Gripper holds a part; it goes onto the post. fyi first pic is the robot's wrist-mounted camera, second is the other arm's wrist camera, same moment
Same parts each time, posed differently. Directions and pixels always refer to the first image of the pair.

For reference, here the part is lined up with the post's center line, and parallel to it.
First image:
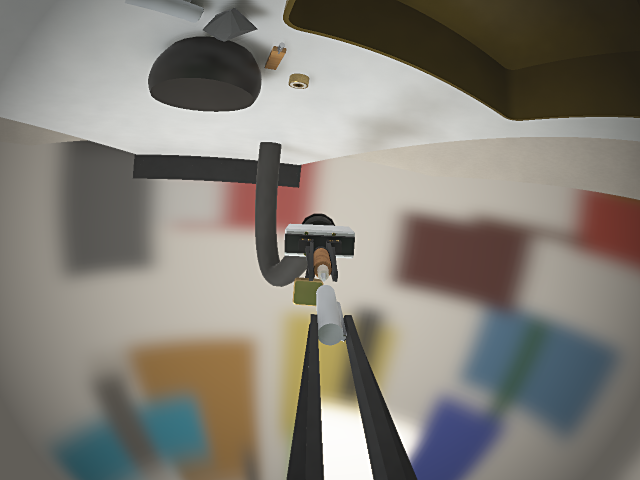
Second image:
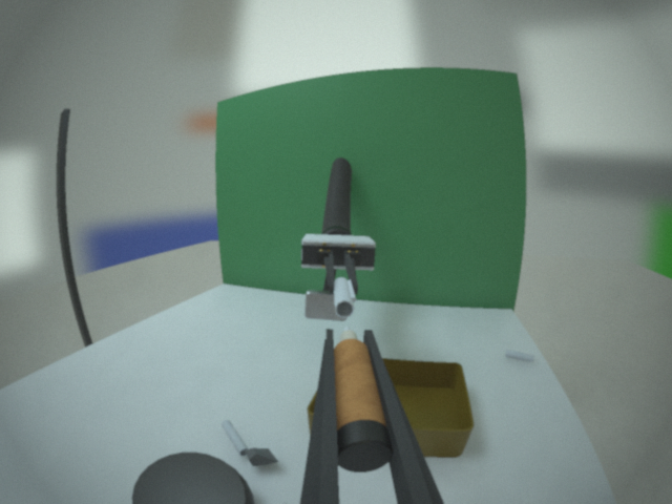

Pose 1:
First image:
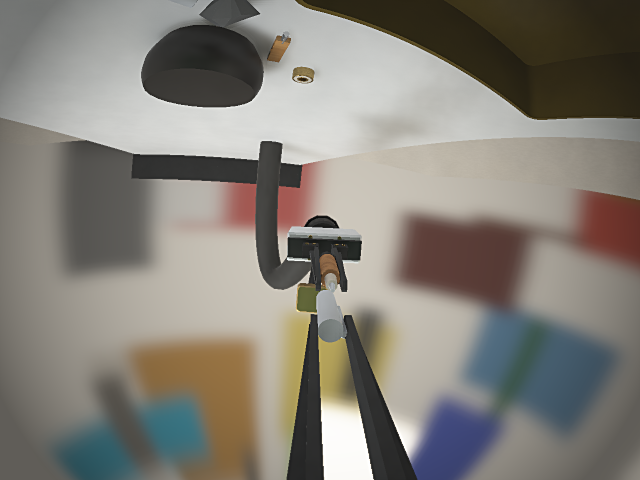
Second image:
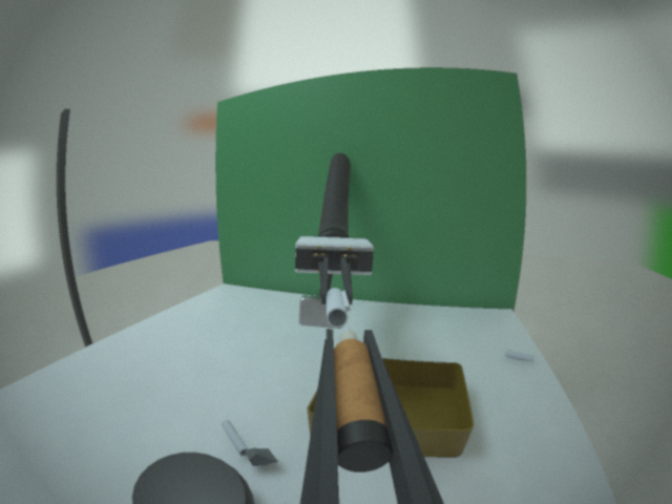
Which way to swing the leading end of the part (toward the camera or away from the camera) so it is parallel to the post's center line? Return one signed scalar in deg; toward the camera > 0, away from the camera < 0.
6
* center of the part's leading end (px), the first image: (325, 298)

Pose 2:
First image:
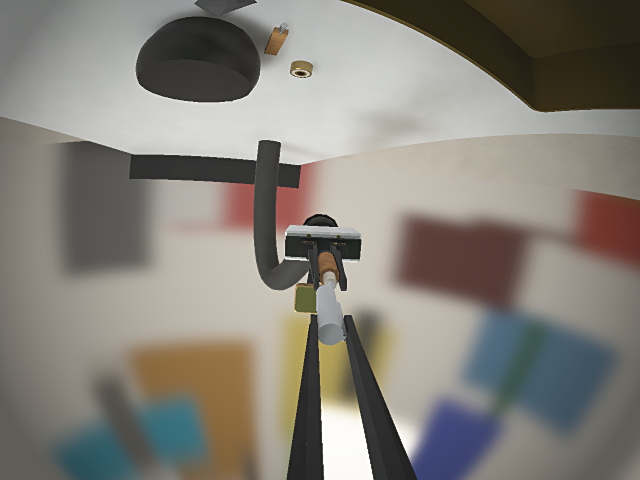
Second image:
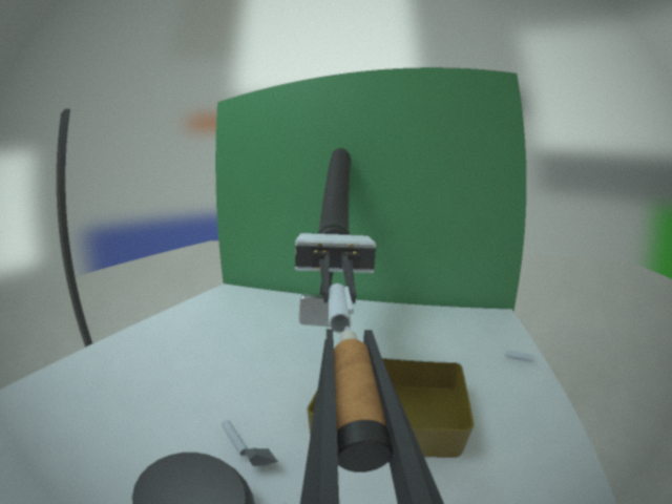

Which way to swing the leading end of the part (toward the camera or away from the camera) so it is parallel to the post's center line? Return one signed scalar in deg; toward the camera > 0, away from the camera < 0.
0
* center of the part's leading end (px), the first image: (325, 293)

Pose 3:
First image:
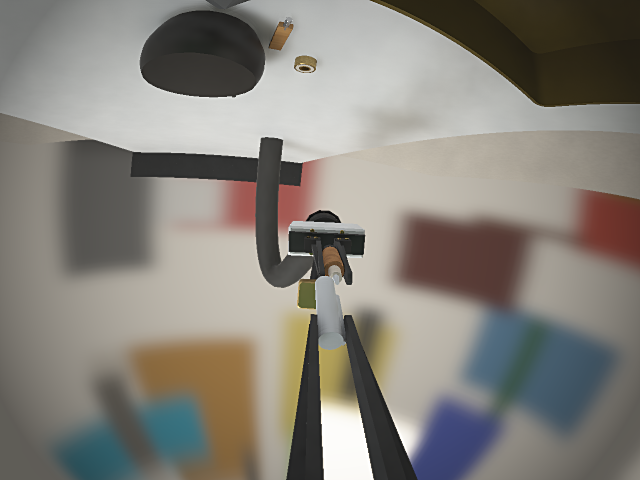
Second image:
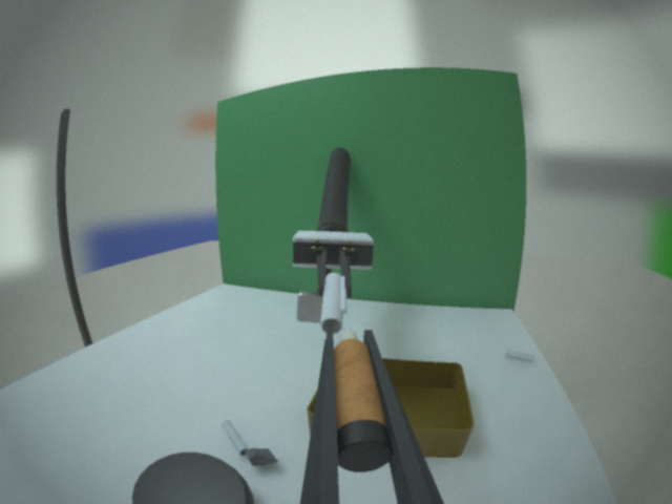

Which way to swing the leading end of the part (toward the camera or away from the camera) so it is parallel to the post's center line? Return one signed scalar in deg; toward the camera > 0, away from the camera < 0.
-12
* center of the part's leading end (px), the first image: (324, 283)
